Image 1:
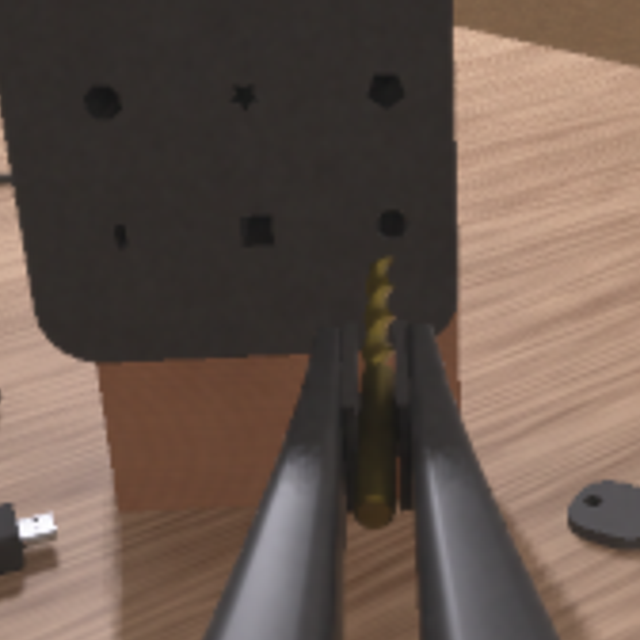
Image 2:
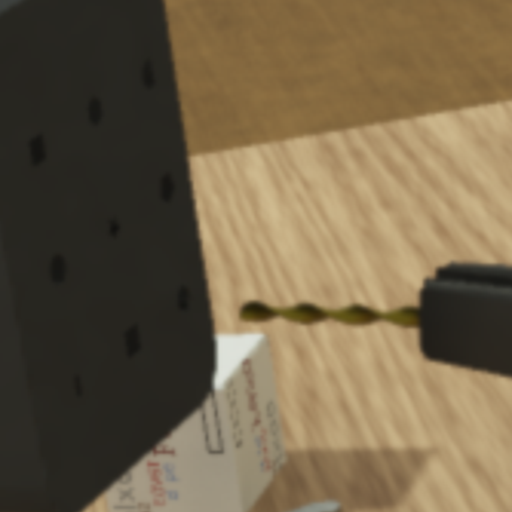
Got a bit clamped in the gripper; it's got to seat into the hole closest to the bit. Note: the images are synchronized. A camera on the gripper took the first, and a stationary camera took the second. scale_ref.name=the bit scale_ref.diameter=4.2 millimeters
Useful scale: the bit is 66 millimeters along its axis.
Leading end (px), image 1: (381, 264)
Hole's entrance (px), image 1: (392, 225)
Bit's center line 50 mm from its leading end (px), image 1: (376, 432)
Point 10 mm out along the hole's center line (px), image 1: (393, 248)
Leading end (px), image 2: (242, 311)
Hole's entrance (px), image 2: (184, 298)
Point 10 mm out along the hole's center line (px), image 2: (232, 299)
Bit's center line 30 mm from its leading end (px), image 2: (391, 315)
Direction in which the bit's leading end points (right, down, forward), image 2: [-0.92, -0.04, 0.38]
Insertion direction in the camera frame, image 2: [-0.93, -0.03, 0.37]
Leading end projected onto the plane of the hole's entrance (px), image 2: (181, 309)
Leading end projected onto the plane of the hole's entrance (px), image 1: (380, 234)
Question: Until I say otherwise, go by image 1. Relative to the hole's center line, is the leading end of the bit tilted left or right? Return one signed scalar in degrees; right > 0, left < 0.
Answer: 1
